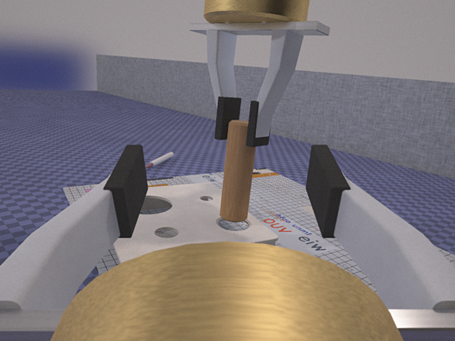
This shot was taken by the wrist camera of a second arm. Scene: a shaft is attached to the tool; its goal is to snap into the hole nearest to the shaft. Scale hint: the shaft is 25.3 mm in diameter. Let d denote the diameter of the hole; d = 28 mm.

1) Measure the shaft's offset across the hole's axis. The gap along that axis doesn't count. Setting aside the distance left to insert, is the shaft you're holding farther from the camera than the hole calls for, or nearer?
Farther
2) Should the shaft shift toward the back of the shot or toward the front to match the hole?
Toward the front
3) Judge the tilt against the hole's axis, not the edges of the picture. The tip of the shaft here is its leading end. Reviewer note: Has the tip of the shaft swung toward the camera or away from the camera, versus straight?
The tip has swung 3° toward the camera.
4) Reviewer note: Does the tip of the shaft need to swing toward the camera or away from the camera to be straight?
The tip needs to swing 3° away from the camera.
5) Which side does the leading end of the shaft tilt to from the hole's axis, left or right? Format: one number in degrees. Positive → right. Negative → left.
-1
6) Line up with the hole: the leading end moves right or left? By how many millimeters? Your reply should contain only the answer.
1 mm right
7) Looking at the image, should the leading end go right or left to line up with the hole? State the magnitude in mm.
1 mm right
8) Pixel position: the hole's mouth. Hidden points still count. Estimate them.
(233, 222)
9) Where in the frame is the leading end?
(233, 217)
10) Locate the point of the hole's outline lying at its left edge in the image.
(218, 221)
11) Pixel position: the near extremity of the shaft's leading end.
(232, 222)
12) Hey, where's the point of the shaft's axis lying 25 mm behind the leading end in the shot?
(236, 191)
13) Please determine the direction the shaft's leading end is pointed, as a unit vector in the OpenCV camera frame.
[-0.10, 0.97, 0.24]
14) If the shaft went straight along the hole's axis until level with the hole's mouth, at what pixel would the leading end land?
(233, 219)
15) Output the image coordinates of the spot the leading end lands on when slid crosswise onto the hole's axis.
(233, 220)
